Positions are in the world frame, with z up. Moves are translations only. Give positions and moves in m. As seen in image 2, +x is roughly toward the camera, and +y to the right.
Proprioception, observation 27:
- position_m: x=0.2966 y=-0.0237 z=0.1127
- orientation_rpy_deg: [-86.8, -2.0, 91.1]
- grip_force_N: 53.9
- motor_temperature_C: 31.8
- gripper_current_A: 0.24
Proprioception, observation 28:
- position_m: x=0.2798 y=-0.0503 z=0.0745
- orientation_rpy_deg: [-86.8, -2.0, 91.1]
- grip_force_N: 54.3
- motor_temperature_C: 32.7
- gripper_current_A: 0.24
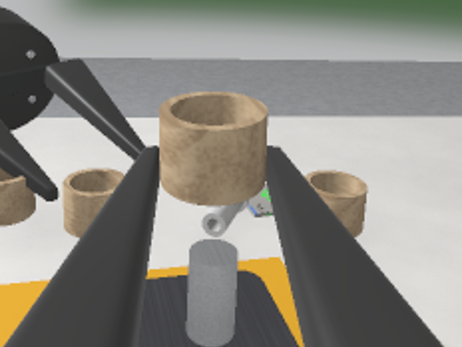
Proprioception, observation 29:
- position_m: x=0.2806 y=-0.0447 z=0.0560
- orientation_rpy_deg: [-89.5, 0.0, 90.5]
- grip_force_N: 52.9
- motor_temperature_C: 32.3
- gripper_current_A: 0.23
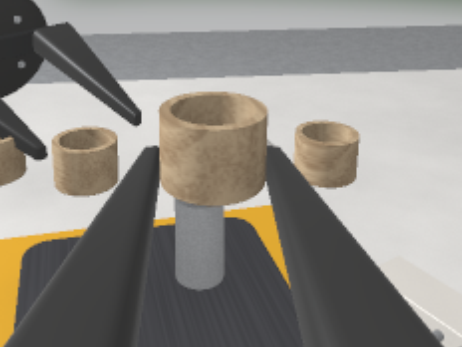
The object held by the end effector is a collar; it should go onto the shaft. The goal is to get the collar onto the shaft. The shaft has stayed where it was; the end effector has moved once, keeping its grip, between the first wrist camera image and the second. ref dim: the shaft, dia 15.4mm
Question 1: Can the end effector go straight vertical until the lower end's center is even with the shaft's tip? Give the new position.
x=0.2806 y=-0.0447 z=0.0473
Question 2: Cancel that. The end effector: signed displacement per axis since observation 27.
x=-0.0160 y=-0.0210 z=-0.0567
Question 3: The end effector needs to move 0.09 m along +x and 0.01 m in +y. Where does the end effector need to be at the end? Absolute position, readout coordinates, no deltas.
x=0.3706 y=-0.0347 z=0.0560
